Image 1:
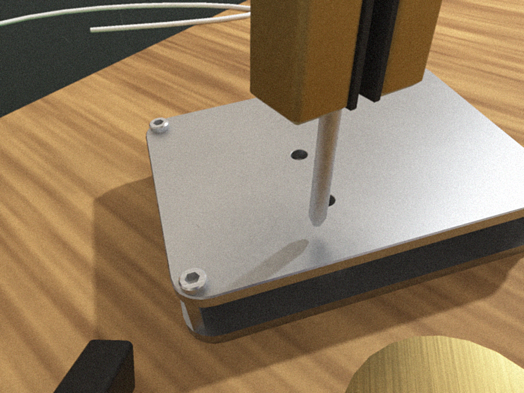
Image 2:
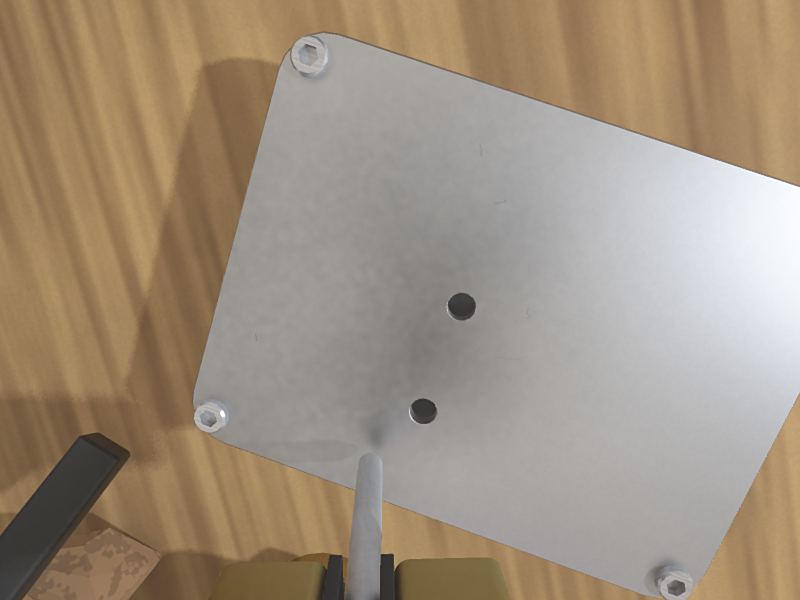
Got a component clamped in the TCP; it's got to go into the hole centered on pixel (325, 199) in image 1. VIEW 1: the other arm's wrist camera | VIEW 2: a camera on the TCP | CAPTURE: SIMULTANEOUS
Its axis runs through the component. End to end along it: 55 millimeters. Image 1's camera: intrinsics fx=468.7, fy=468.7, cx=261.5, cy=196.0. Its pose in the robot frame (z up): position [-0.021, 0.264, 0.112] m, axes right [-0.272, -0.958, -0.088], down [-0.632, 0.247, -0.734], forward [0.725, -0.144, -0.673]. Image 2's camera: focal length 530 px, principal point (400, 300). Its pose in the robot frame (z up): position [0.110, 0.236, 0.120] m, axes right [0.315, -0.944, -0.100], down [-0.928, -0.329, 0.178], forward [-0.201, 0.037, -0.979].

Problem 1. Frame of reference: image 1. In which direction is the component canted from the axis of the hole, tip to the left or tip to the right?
Left
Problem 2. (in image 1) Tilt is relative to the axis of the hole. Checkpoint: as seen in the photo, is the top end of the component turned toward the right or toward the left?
right
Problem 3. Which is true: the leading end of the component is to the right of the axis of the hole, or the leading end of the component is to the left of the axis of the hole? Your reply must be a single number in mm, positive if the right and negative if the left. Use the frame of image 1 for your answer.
-2
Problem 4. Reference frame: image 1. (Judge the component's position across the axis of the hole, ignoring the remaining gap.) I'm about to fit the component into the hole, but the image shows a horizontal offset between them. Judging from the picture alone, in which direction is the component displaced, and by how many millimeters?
Left, 2 mm.
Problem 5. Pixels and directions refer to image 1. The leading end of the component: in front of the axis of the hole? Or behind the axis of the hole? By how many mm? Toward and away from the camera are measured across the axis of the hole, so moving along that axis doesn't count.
In front, 13 mm
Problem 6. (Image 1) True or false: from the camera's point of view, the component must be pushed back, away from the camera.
True
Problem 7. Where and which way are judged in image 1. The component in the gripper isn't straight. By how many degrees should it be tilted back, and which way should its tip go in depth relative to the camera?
4°, tip away from the camera
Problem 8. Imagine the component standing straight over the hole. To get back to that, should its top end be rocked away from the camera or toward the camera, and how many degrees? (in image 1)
Toward the camera, 4 degrees.
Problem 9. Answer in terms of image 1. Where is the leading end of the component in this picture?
(316, 223)
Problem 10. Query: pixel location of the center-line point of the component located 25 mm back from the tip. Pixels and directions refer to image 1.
(327, 140)
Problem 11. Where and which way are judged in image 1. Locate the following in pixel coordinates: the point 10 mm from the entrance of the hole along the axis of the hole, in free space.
(325, 172)
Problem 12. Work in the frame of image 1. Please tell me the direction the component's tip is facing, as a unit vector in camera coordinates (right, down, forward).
[-0.02, 0.78, 0.62]
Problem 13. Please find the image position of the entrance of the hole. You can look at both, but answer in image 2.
(423, 411)
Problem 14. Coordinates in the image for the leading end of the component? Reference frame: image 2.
(370, 457)
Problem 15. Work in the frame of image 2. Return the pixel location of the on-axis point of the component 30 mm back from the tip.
(364, 559)
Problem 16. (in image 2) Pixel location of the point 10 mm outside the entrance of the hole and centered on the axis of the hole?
(420, 433)
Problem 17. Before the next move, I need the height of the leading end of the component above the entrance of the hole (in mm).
4 mm
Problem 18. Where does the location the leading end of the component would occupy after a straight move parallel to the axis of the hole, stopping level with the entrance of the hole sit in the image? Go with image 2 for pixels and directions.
(373, 449)
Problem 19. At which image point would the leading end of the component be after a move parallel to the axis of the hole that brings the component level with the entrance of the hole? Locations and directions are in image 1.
(316, 233)
